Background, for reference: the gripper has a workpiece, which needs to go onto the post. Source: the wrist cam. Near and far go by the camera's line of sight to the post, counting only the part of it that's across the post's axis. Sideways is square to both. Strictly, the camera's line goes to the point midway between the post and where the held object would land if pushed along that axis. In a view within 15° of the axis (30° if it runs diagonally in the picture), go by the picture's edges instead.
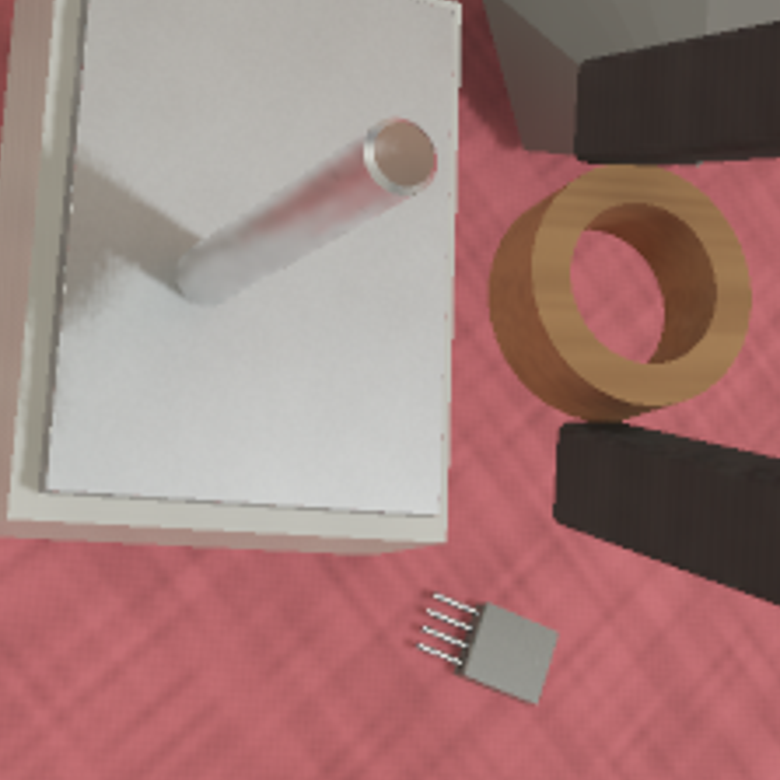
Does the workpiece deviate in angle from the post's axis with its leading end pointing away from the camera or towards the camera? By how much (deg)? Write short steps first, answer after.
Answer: Leading end at (595, 305)
10 mm back along its center line: (646, 281)
If it were straight, that would be at (655, 284)
The difference has a component of 6.6 px towards the camera
At about 9.22 px/mm, that's 6.6 / 9.22 = 0.7 mm
Its back end leans asin(0.7 / 10) = 4° that way, so its leading end points away from the camera
Answer: Away, 4 degrees

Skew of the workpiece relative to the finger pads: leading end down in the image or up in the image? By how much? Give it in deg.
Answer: Down, 15 degrees

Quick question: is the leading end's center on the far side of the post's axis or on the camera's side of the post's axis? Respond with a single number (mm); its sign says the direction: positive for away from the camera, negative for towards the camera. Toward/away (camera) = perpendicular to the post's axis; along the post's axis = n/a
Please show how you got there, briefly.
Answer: Leading end at (595, 305), post at (404, 154)
Gap along the axis ≈ 11.3 mm
Pushed straight on, it lands at (535, 327)
Its miss has a component of 42.8 px away from the camera
Scale that way ≈ 8.85 px/mm
Offset = 42.8 / 8.85 = 4.8 mm
Answer: 4.8

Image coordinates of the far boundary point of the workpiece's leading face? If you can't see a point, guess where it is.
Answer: (682, 259)

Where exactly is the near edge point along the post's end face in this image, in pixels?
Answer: (377, 166)

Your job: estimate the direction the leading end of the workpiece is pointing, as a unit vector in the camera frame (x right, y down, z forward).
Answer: [-0.46, 0.23, 0.86]
